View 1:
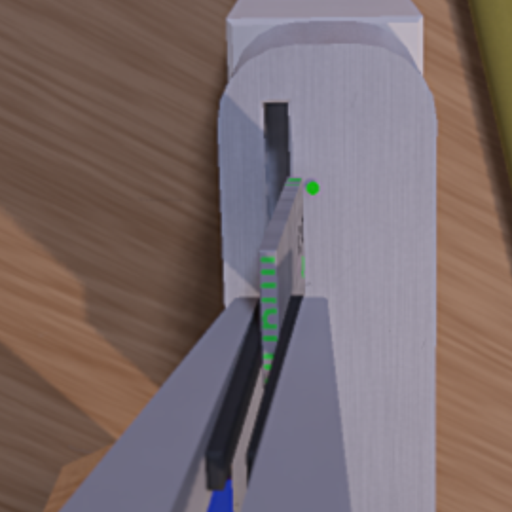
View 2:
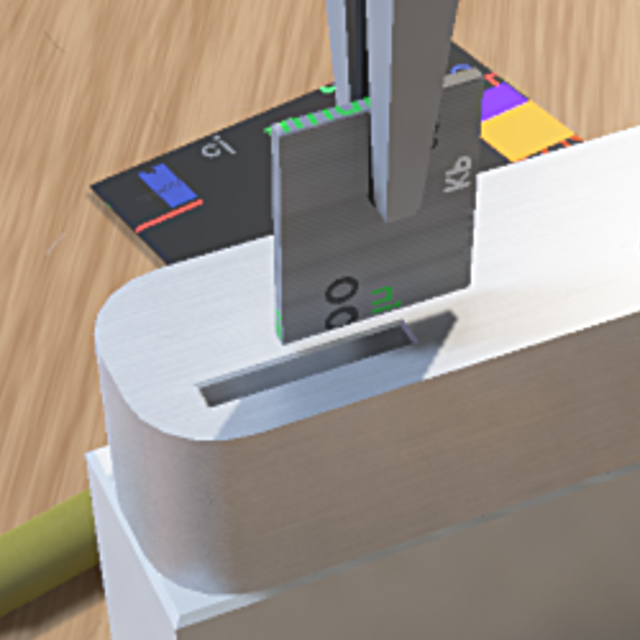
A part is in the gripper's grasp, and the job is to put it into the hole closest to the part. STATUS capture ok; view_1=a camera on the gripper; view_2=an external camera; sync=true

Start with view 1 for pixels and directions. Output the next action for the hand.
Tilt the part's rear end 5° right, pivoting on its leading end. Move the part 3.7 mm left and 9.4 mm toward the camera. Then push it straight in.
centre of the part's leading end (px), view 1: (297, 256)
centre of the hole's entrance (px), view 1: (278, 188)
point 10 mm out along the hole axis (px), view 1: (275, 208)
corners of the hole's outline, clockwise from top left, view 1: (262, 103), (288, 102), (292, 270), (268, 271)
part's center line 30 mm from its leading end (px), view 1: (272, 340)
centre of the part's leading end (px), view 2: (373, 311)
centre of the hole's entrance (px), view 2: (306, 362)
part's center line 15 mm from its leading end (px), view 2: (376, 217)
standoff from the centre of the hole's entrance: 2.2 mm
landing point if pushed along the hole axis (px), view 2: (374, 325)
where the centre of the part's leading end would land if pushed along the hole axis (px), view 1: (297, 251)
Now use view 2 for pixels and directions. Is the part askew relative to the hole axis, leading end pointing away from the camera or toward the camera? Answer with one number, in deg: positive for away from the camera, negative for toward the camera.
4
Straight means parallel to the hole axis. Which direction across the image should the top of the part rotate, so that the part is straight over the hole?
Left
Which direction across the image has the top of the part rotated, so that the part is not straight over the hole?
Right
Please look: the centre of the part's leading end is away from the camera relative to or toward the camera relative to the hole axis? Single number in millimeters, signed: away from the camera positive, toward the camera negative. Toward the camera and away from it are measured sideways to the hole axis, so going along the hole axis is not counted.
6.2
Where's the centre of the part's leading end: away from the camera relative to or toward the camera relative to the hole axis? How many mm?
away, 6.2 mm
